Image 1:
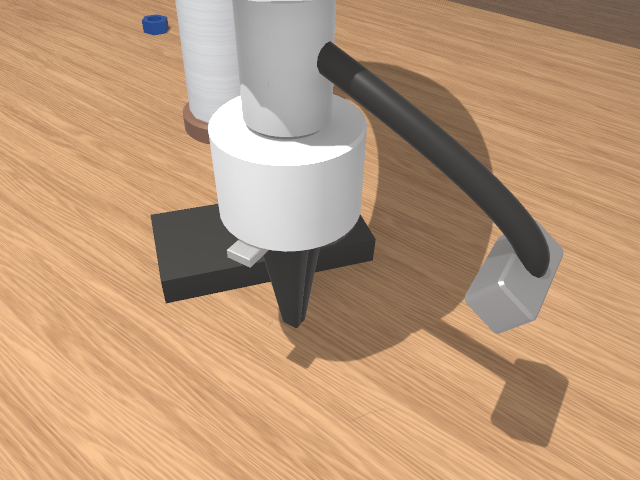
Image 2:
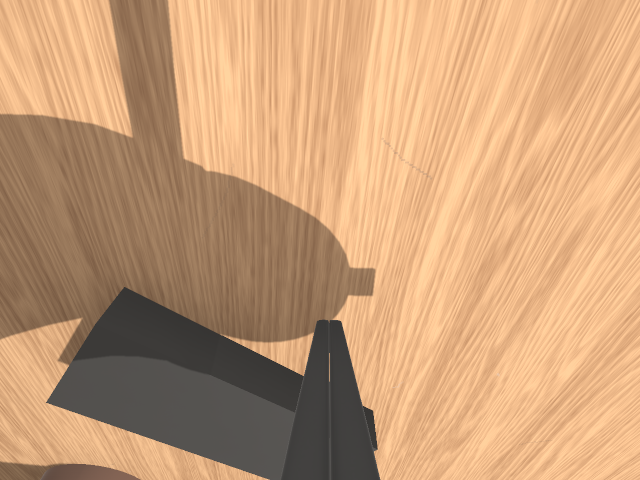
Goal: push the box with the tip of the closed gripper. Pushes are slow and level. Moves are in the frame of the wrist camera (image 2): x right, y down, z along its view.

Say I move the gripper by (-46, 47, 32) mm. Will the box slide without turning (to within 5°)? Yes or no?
Yes

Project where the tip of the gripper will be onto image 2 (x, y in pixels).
(243, 395)

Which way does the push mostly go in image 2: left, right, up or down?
left

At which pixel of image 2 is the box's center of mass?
(227, 407)
